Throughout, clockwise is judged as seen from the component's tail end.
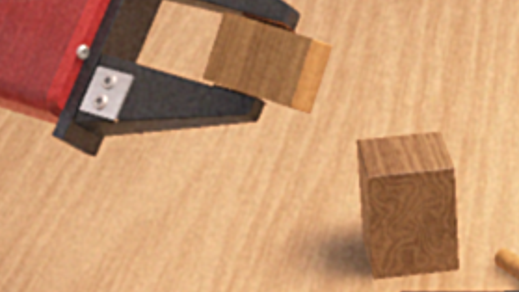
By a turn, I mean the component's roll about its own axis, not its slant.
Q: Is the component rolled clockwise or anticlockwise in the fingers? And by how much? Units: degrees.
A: clockwise, 11°

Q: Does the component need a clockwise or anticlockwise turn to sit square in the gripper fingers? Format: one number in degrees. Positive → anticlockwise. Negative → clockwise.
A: 11
